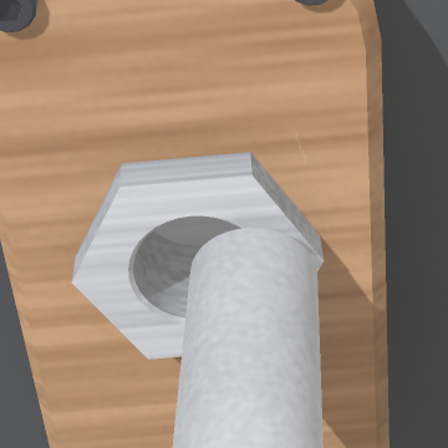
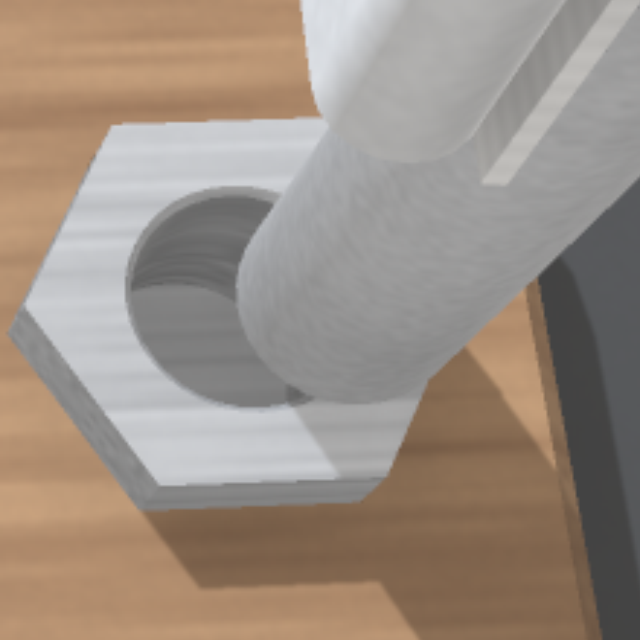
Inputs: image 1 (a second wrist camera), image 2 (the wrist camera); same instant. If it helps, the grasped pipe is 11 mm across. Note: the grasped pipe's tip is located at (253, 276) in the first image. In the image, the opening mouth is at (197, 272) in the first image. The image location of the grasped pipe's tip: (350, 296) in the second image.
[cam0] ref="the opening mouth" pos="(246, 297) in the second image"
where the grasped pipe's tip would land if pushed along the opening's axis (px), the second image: (345, 302)
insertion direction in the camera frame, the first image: [-0.03, -0.51, 0.86]
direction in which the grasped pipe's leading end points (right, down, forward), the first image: [0.04, -0.57, 0.82]
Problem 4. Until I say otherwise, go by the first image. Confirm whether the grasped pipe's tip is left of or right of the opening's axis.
right
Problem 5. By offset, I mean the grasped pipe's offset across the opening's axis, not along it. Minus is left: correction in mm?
-4.8 mm
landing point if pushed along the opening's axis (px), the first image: (253, 271)
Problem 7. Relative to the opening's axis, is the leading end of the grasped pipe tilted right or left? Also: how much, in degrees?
4° right
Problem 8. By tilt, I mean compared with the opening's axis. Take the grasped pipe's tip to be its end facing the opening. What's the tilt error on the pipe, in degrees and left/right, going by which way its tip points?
4° right
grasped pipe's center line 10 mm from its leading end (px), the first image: (250, 363)
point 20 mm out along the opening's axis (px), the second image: (395, 105)
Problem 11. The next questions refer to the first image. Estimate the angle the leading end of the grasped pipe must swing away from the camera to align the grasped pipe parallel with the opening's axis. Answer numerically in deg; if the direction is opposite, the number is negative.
4
